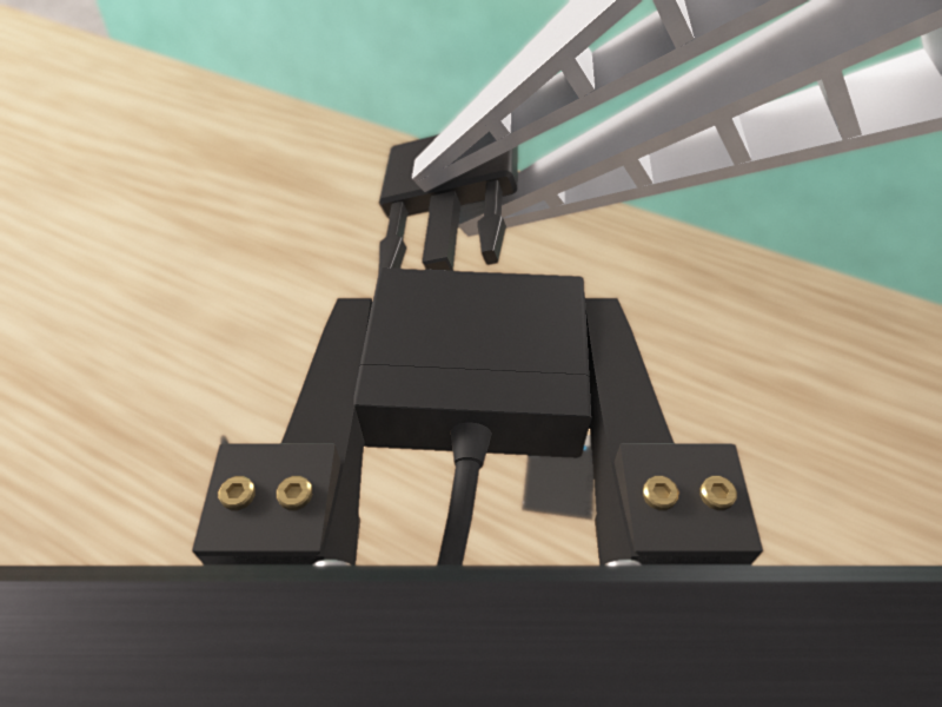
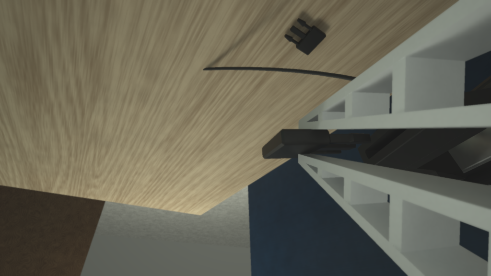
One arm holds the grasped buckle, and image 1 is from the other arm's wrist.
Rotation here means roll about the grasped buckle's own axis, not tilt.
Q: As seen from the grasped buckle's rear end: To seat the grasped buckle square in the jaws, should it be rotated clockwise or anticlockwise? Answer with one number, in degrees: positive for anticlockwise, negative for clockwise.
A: -18
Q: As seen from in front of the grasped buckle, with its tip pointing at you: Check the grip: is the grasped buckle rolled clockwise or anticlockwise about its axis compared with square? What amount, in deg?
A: Clockwise, 18 degrees
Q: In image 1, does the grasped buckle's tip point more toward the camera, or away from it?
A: Toward
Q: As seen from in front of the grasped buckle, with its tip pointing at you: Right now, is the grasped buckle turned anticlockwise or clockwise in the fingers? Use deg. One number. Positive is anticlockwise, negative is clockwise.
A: -18
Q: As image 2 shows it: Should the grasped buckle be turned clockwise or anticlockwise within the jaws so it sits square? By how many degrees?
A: Clockwise, 18 degrees
